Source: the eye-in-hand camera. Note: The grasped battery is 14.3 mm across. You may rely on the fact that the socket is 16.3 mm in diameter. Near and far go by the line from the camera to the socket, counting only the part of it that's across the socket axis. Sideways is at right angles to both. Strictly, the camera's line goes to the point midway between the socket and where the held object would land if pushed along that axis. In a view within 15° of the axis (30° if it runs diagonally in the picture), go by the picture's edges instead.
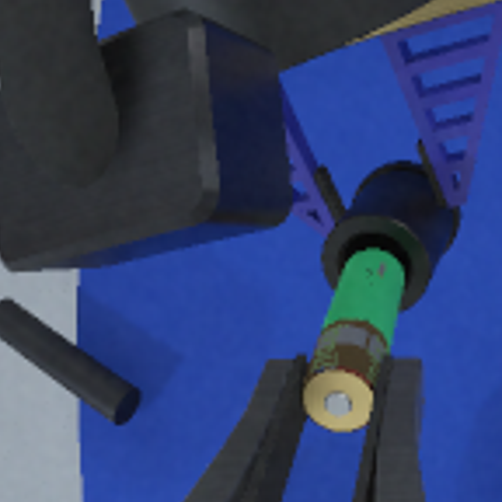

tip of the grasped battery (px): (373, 276)
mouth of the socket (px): (374, 266)
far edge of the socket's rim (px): (360, 292)
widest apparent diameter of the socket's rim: 69 px
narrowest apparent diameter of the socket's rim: 59 px
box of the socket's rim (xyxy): [341, 235, 408, 297]
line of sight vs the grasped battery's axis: 27°
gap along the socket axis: 3.5 mm
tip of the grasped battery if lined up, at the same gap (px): (370, 273)
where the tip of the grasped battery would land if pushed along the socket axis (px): (377, 270)
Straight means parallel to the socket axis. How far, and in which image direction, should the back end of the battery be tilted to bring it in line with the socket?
6° to the left
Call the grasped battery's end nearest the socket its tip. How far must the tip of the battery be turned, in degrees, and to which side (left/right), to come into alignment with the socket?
6 degrees, right
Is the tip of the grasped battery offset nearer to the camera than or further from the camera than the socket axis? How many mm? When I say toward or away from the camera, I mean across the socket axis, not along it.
further, 0.3 mm
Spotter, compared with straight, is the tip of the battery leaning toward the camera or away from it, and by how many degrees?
Away from the camera, 5°
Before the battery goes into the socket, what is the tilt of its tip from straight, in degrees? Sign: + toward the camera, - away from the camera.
-5°
